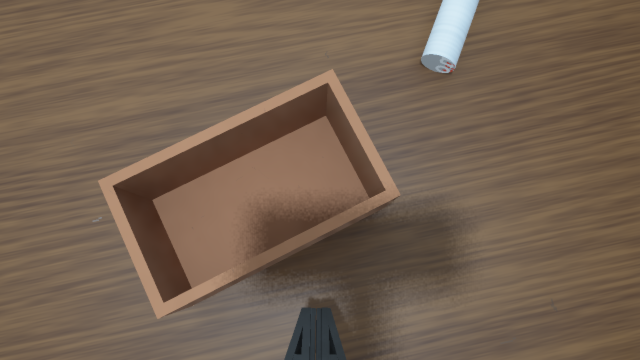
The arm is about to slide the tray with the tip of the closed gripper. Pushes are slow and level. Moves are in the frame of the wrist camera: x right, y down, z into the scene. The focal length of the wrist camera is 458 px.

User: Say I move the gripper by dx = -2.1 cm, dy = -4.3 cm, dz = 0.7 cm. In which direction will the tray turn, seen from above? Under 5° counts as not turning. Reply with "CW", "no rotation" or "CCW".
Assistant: no rotation
